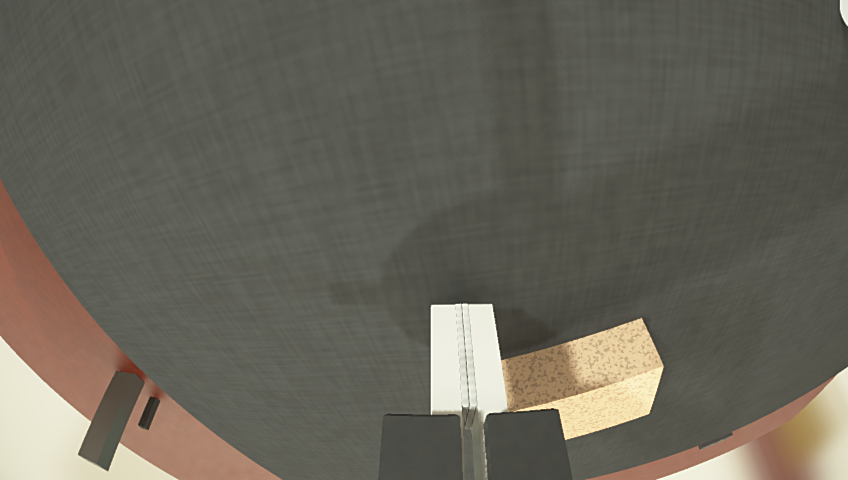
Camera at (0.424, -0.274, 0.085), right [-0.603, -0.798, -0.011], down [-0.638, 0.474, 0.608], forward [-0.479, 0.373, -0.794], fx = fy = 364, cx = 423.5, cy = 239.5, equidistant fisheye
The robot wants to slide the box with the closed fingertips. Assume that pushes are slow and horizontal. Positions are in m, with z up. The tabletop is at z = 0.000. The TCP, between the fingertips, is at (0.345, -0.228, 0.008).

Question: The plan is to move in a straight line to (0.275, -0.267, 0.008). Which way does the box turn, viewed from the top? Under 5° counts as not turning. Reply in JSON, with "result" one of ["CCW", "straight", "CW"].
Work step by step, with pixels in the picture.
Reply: The push goes from (460, 319) to (621, 360).
In the picture, it goes mostly right.
The center of mass is at (573, 393). Projected to the push's height, it's at (571, 386).
The push's line passes above the center of mass.
Pushing right, above the center of mass, turns it clockwise.
Answer: {"result": "CW"}
